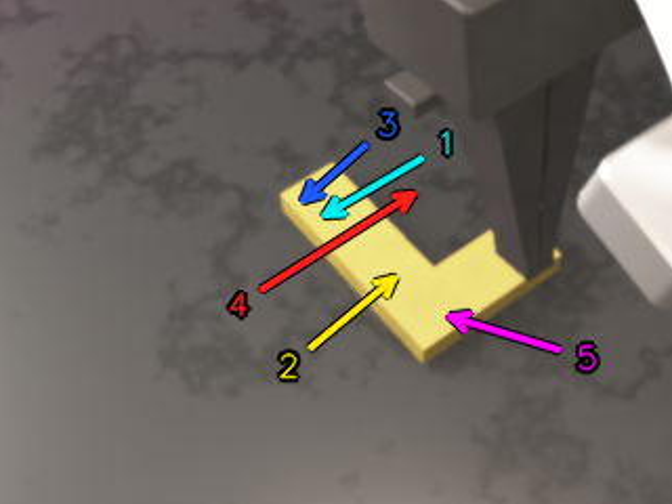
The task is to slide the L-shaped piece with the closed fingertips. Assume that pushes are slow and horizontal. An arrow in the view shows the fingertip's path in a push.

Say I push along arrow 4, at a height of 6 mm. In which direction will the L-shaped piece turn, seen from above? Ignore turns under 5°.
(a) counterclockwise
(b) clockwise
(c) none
b
